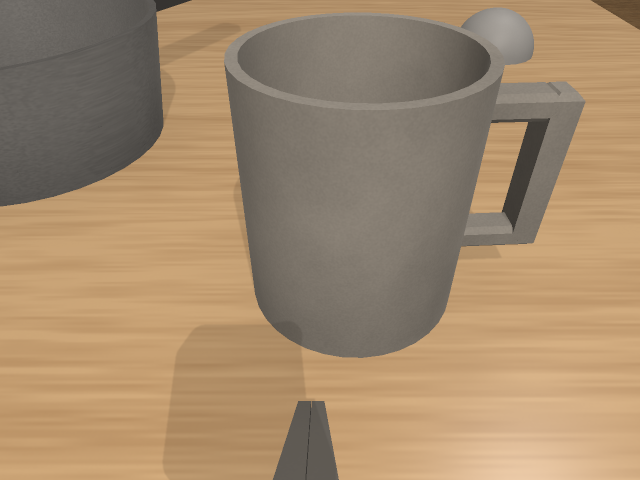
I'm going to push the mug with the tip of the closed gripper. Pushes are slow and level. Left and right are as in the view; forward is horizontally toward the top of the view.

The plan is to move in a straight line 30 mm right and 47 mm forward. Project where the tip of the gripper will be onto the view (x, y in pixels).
[399, 292]

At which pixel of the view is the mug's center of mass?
[372, 199]

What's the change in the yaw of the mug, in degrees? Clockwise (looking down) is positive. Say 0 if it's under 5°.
-15

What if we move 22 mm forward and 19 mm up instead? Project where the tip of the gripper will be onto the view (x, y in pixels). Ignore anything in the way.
[311, 310]
